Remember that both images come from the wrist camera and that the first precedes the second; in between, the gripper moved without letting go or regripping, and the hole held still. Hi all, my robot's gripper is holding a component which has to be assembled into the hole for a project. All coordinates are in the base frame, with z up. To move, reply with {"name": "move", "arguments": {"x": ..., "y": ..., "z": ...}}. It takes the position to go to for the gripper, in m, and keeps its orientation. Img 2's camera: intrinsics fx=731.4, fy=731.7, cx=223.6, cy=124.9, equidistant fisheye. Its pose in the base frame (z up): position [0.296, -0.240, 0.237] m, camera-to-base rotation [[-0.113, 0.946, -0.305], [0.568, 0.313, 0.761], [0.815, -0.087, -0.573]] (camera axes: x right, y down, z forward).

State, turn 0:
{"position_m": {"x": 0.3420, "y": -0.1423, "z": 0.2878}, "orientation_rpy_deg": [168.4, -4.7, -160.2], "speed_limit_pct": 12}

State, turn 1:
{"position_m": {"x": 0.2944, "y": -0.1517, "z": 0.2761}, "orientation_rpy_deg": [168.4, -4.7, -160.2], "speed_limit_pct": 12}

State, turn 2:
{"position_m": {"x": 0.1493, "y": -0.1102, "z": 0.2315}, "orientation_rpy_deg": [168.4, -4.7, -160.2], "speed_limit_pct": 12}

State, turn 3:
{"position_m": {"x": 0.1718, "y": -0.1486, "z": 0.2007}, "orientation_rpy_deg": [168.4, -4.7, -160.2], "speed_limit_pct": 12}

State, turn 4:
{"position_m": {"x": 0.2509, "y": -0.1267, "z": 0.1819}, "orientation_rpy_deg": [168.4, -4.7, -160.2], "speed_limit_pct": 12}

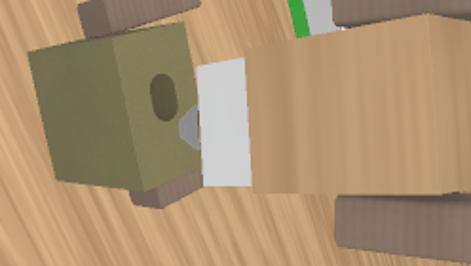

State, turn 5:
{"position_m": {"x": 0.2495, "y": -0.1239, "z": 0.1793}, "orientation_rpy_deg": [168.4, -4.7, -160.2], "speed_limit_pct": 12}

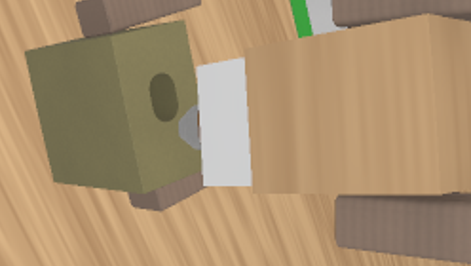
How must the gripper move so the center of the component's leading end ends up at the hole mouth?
{"name": "move", "arguments": {"x": 0.2427, "y": -0.1286, "z": 0.1758}}
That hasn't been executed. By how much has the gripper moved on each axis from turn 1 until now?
{"x": -0.0449, "y": 0.0278, "z": -0.0968}
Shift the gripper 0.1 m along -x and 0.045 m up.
{"name": "move", "arguments": {"x": 0.1495, "y": -0.1239, "z": 0.2243}}
